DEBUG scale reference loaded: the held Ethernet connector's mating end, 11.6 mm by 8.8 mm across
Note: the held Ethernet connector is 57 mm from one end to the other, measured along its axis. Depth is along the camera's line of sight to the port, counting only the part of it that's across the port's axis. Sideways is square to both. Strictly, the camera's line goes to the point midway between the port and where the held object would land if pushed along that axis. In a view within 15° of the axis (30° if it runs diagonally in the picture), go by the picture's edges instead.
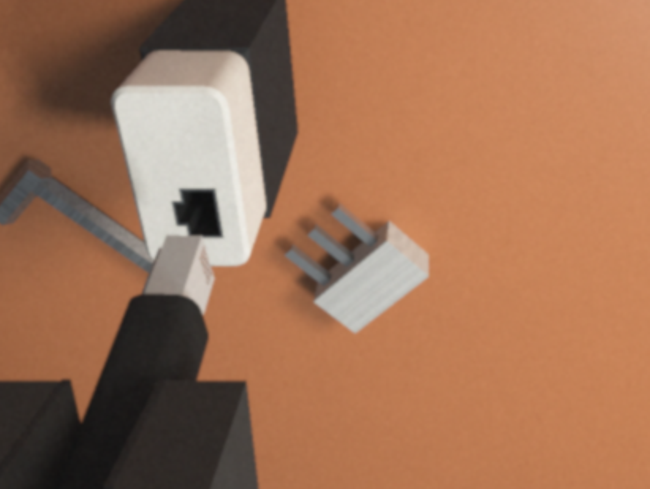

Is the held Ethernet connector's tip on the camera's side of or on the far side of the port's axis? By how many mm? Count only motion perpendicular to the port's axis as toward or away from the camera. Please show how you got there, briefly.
Tip at (191, 256), port at (201, 213)
Gap along the axis ≈ 27.9 mm
Pushed straight in, it lands at (224, 184)
Its miss has a component of 35.6 px towards the camera
Scale that way ≈ 3.74 px/mm
Offset = 35.6 / 3.74 = 9.5 mm
Answer: Camera's side, 9.5 mm
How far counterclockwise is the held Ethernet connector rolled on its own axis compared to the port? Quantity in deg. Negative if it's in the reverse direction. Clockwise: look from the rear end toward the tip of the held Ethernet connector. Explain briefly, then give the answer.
Across its tip, its midline runs from (168, 255) to (214, 257)
Matched to the port, that would run from (168, 255) to (214, 257)
So it's rolled about 0°
Answer: 0
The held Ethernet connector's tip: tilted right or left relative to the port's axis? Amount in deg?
Left, 4°
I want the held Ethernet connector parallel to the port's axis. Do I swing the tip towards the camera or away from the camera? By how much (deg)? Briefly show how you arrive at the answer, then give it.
If it were straight, the held Ethernet connector would be seen about 38° from end-on
It's seen about 49° from end-on
Its rear end leans 49 - 38 = 11° away from the camera, so its tip points towards the camera
Answer: Away, 11°
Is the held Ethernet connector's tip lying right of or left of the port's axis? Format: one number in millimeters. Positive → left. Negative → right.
-1.7
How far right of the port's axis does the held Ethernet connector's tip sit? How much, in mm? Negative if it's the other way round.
1.7
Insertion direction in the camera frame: [0.01, -0.56, 0.83]
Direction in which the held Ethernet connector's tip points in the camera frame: [0.03, -0.71, 0.70]
